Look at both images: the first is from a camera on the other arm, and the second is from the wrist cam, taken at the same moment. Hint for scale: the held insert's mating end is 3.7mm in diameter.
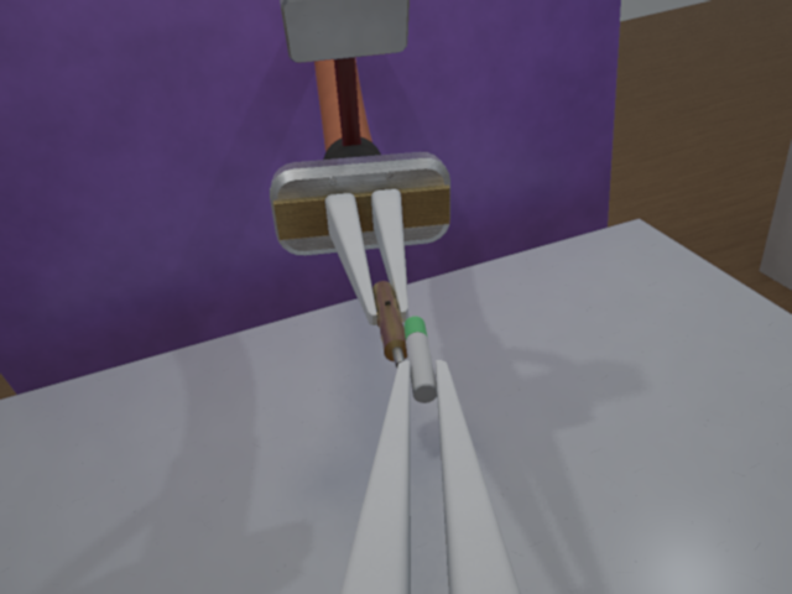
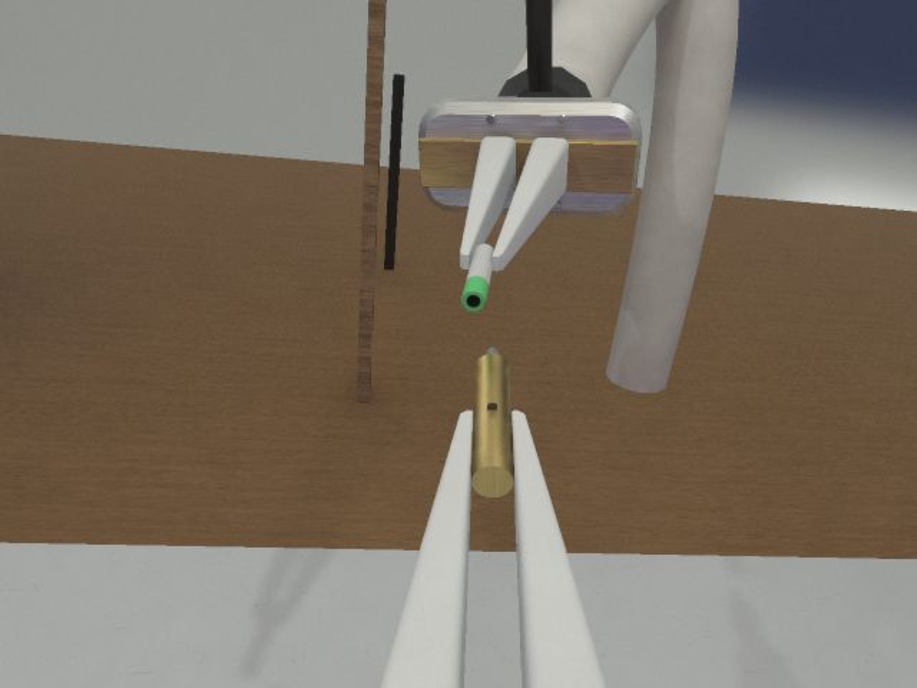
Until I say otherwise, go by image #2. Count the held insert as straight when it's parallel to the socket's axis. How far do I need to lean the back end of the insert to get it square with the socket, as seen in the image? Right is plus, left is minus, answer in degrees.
-4.5°
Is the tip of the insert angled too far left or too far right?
Too far left
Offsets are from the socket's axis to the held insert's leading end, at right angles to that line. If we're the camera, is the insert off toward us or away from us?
away from us
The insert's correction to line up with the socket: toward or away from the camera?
Toward
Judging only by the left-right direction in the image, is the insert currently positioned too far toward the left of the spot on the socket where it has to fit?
No
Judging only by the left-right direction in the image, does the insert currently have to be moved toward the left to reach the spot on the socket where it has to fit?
Yes
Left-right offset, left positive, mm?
-8.4 mm
